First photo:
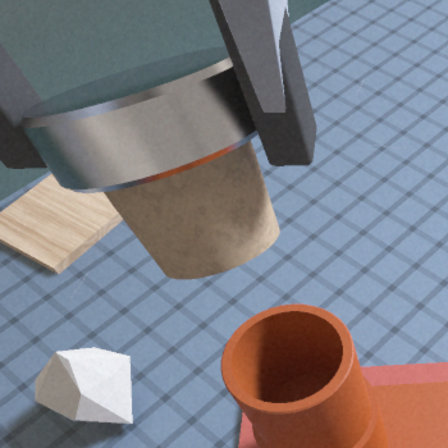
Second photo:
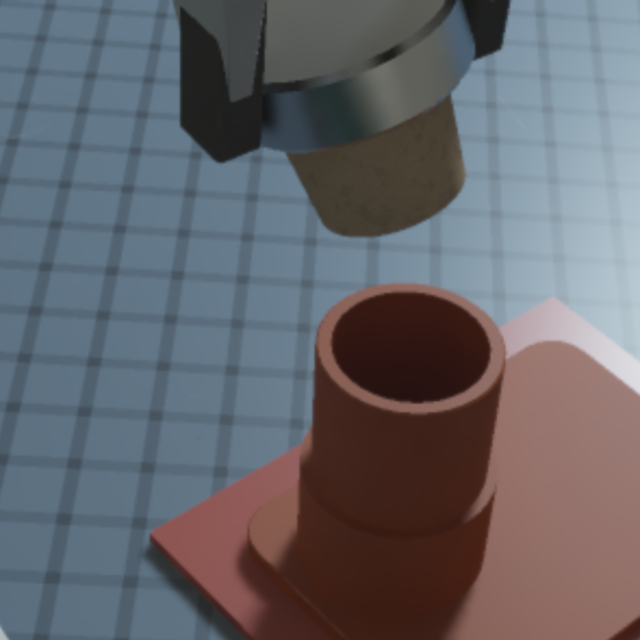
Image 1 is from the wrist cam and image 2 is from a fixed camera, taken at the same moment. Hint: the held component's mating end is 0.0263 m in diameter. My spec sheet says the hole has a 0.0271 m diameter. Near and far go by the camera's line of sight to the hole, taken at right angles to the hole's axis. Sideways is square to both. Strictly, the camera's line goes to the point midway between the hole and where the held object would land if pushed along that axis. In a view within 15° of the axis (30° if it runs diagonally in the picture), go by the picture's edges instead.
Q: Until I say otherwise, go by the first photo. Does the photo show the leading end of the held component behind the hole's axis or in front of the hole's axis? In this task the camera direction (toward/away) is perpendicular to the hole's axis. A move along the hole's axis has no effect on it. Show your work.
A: The first photo: lower end at [221, 248], hole at [287, 355]
The second photo: lower end at [392, 193], hole at [411, 345]
Let g be the gap along the axis, d the offset away from the first photo's camera, and s the offset to the right in the first photo
s ≈ -2.4 mm
In the first photo it looks 23.5 mm out along the axis: 0.62 g + 0.79 d + 0.01 s = 23.5
In the second photo it looks -5.2 mm across the axis (right is positive): -0.95 d + 0.32 s = -5.2
Solving: g = 32.0 mm, d = 4.7 mm
Answer: Behind
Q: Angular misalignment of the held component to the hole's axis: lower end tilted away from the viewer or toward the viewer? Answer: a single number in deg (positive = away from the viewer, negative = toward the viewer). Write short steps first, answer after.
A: If it were straight, the held component would be seen about 49° from end-on
It's seen about 71° from end-on
Its back end leans 71 - 49 = 22° away from the viewer, so its lower end points toward the viewer
Answer: -22
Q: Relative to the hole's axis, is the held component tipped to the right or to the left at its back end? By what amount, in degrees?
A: Left, 1°
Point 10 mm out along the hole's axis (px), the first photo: [275, 330]
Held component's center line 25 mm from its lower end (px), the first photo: [149, 107]
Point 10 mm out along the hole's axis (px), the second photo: [415, 301]
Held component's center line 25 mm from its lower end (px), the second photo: [340, 45]
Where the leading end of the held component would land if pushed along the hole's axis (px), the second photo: [380, 345]
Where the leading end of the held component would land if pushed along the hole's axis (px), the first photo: [271, 345]
